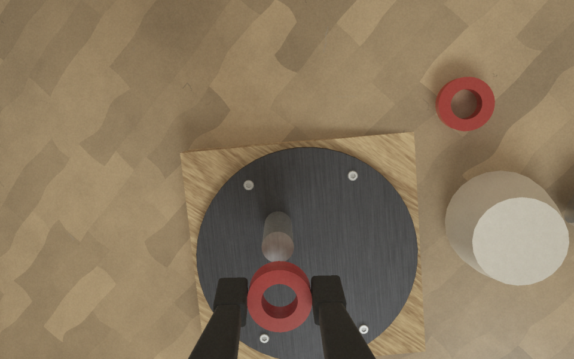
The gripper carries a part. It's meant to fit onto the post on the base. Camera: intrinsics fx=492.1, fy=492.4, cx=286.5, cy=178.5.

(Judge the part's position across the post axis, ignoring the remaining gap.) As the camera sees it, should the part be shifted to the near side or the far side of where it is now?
the near side

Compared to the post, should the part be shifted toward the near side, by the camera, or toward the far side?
Toward the near side, 14 mm.

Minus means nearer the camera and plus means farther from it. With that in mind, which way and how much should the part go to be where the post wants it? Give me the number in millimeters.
-14 mm

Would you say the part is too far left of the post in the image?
No
